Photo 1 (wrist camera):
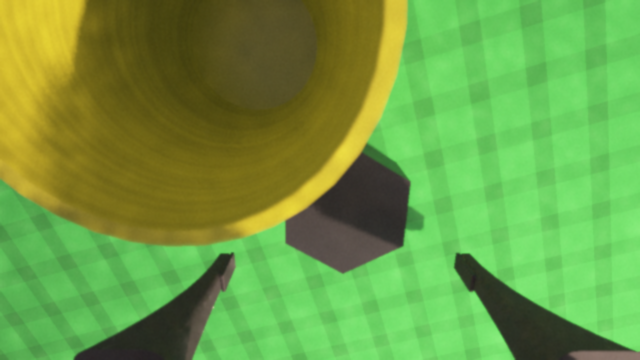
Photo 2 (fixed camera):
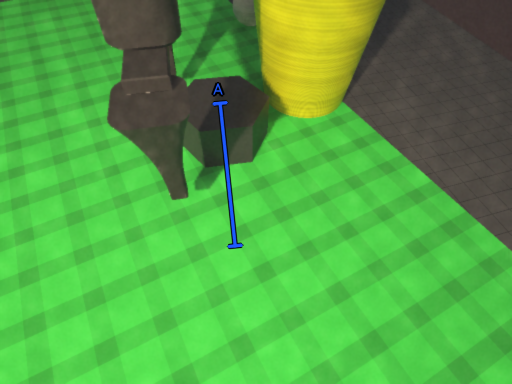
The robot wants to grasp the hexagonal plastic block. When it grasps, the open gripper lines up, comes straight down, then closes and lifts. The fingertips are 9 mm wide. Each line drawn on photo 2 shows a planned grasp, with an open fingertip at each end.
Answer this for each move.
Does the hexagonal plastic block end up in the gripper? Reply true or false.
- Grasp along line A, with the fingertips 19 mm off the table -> false
